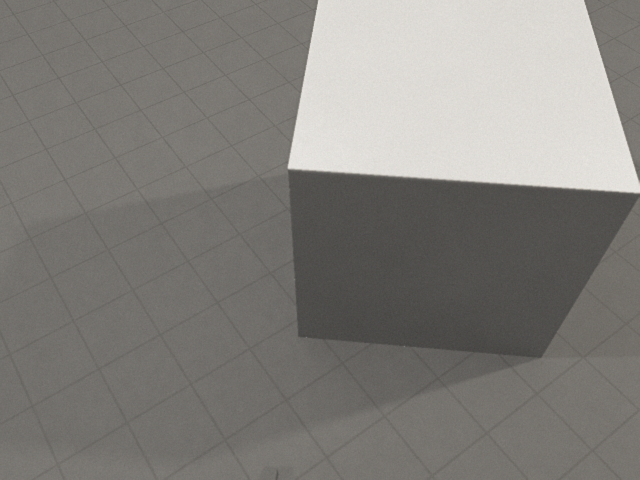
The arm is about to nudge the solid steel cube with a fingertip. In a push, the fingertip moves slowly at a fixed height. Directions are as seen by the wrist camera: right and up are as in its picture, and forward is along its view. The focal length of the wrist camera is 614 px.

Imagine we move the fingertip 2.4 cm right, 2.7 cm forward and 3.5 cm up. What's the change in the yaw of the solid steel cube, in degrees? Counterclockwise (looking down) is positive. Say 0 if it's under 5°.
0

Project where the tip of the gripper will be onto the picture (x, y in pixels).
(386, 288)

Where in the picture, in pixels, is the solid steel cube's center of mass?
(433, 176)

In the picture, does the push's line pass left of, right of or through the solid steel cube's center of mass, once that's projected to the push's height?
Through it
